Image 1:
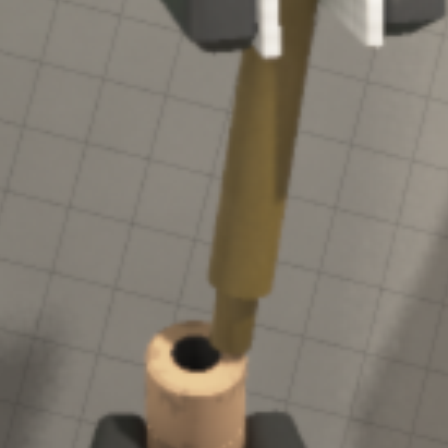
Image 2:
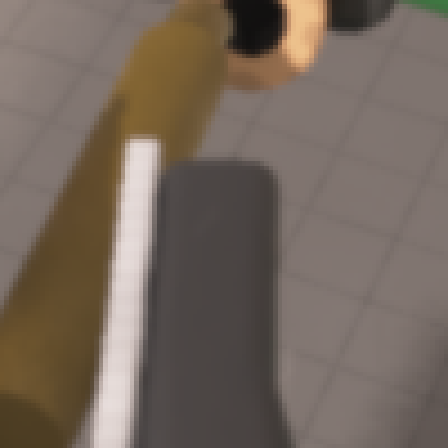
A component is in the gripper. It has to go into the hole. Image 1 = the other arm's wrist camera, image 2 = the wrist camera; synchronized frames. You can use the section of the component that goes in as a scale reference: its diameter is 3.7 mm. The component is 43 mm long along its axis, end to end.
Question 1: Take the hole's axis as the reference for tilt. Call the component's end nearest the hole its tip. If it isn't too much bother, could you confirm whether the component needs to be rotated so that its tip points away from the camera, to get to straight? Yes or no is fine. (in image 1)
Yes
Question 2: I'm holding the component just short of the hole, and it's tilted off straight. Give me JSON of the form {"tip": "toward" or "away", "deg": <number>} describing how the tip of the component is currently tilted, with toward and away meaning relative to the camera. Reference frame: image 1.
{"tip": "toward", "deg": 15}
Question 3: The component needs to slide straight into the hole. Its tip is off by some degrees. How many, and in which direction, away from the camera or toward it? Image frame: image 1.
15 degrees, toward the camera.
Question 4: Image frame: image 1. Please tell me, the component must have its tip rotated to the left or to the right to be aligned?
To the right.
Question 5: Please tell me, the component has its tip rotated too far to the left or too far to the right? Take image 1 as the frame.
Too far to the left.
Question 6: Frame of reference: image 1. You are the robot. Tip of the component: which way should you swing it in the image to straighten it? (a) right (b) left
a
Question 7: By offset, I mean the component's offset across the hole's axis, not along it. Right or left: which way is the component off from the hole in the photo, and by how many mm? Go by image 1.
Right, 2.9 mm
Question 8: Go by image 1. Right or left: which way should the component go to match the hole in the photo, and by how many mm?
Left, 2.9 mm
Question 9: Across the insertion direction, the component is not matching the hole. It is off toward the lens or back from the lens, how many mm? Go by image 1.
Back from the lens, 0.7 mm.
